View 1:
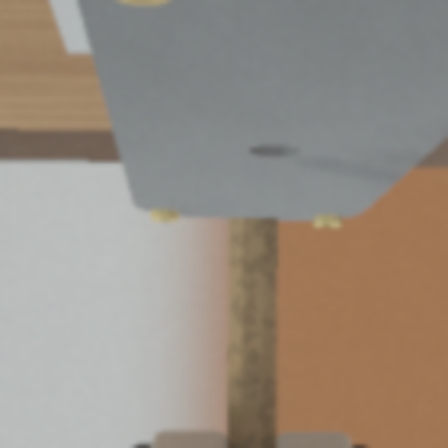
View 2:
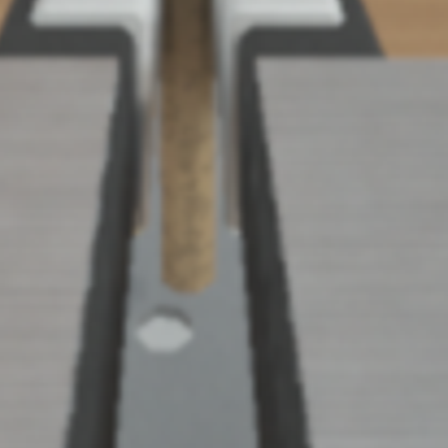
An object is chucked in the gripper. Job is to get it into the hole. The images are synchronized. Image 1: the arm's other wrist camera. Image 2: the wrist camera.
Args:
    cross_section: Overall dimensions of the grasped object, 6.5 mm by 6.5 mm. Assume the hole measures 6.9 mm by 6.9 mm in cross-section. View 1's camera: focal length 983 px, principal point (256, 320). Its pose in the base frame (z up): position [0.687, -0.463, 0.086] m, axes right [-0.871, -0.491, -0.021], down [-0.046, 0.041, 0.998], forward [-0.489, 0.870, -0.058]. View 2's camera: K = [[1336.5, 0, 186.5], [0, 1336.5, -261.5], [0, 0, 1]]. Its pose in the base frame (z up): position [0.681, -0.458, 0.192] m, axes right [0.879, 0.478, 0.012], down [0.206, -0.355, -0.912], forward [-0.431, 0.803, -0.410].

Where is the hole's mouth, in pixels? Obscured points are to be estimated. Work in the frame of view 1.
(275, 151)

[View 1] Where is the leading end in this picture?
(253, 219)

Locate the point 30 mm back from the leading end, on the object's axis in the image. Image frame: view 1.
(251, 442)

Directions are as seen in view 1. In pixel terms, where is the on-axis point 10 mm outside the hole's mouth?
(274, 225)

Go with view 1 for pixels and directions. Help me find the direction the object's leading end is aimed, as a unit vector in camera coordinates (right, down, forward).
[0.01, -1.00, -0.02]

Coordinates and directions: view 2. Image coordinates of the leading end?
(187, 273)

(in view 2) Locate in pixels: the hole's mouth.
(164, 327)

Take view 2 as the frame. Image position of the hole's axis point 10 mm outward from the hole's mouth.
(164, 267)

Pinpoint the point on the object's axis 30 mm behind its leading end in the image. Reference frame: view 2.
(187, 63)

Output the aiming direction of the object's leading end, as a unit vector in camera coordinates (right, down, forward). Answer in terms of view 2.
[0.00, 0.94, 0.34]

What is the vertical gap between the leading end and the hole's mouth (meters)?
0.0093 m

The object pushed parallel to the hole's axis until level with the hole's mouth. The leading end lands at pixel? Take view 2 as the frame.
(186, 328)

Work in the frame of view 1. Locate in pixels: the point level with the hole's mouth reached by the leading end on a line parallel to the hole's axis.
(254, 150)

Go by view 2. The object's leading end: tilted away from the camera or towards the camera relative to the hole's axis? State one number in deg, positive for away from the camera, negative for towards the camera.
-5

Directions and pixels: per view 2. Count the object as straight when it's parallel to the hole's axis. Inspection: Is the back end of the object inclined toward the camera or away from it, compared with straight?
The back end is inclined 5° away from the camera.

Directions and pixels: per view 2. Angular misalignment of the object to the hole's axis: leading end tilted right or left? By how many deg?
Right, 1°
